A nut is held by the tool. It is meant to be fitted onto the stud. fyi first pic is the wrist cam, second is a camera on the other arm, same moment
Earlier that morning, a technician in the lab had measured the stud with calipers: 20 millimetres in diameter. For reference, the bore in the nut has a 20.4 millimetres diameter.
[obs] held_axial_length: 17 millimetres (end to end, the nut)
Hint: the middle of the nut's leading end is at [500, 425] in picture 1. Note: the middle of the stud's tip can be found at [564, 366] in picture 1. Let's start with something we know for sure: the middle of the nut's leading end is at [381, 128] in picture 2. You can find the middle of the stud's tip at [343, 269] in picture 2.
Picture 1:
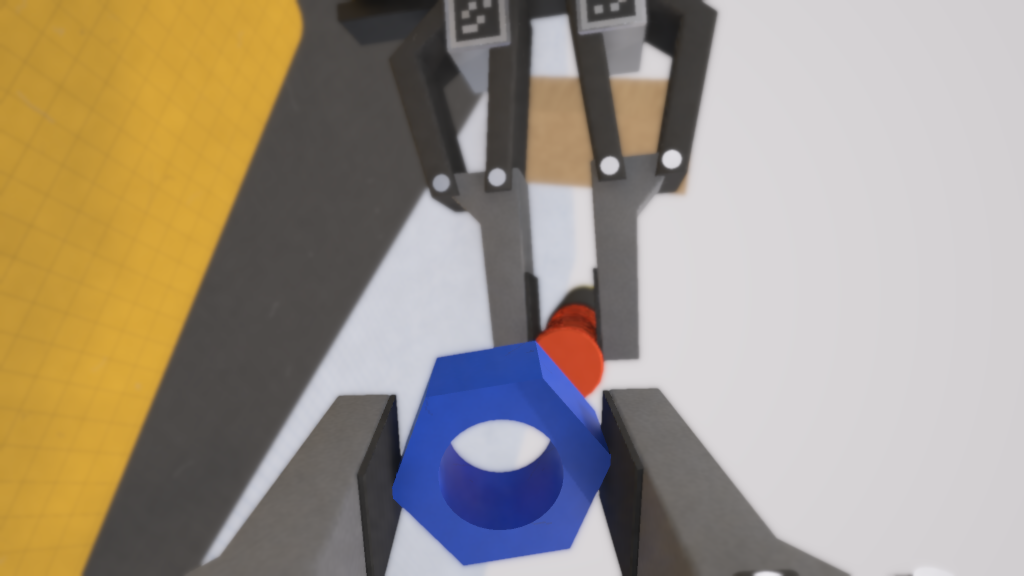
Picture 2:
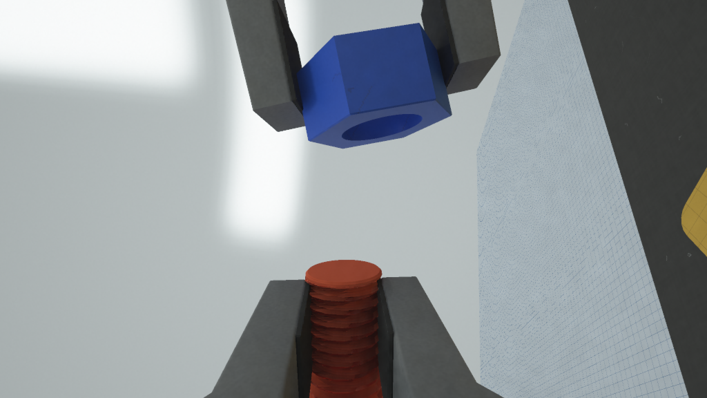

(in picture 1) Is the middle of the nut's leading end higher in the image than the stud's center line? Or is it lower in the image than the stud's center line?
lower

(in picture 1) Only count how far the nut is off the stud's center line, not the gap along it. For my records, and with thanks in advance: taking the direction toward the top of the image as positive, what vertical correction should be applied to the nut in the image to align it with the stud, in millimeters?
+4 mm

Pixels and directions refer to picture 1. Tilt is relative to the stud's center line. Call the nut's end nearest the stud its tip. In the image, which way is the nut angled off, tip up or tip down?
Tip up

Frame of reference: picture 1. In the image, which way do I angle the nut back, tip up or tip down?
Tip down

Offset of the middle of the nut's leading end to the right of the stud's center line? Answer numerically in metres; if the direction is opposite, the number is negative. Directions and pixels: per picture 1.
-0.010

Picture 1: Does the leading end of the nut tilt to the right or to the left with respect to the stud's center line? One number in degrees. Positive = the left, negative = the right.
11

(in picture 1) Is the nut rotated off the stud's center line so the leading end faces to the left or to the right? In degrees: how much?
left, 11 degrees
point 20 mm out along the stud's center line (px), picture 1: [558, 386]
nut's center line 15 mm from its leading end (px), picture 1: [501, 469]
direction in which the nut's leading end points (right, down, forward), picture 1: [-0.03, -0.26, 0.96]
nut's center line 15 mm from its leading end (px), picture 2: [369, 70]
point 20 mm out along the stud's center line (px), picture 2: [342, 190]
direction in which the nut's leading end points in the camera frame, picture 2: [0.20, 0.98, -0.06]
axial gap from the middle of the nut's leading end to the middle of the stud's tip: 0.035 m
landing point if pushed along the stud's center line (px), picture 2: [382, 264]
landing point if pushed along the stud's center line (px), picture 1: [526, 380]
